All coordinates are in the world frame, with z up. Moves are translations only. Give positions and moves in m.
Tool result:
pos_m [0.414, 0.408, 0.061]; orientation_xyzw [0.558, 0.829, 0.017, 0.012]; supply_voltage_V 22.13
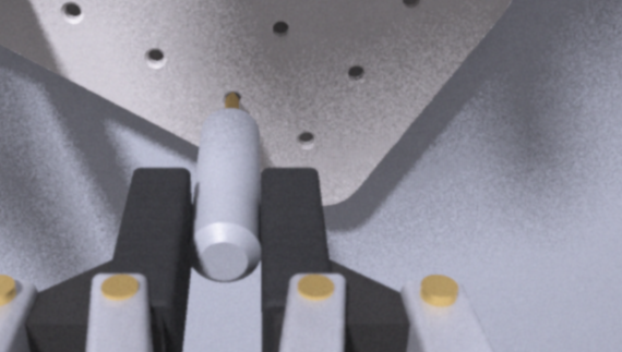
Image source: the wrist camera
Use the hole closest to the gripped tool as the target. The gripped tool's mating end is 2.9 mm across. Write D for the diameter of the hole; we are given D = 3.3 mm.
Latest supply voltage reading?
22.13 V
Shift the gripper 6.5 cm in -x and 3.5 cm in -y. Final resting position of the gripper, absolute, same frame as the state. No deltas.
[0.349, 0.373, 0.061]
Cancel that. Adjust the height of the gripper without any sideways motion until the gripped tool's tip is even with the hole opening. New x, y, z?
[0.414, 0.408, 0.058]
